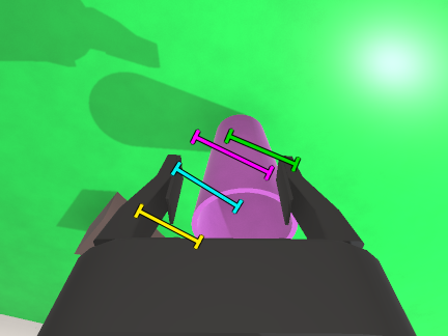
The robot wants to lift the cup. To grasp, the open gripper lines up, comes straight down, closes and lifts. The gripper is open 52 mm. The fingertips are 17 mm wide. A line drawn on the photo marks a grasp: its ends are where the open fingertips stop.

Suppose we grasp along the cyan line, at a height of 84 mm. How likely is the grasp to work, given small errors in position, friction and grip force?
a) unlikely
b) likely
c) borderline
b
